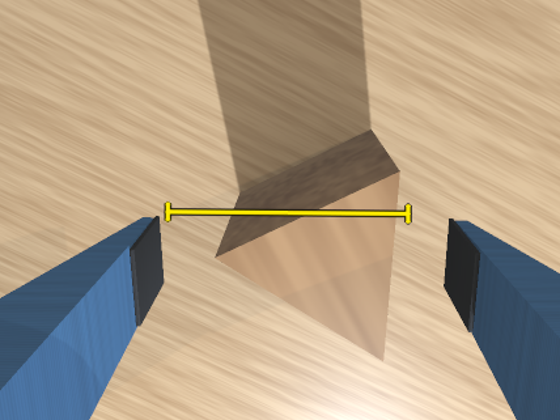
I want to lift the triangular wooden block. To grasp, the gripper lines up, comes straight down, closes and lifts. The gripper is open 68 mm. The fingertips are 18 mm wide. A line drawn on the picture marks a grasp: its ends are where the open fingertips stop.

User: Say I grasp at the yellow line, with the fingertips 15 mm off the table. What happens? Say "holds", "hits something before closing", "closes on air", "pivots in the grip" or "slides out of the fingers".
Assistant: holds
